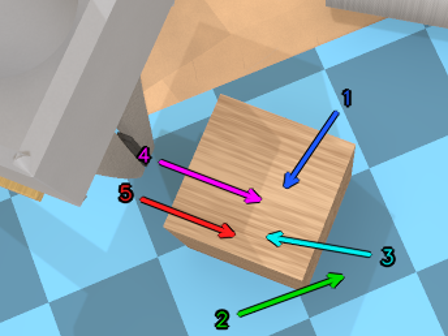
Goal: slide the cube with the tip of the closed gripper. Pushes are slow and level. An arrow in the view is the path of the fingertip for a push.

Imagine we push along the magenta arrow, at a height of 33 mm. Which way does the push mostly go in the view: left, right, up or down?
right

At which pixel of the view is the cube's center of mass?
(265, 200)

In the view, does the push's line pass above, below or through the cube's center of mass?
Through it

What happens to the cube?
It slides along with almost no turn.
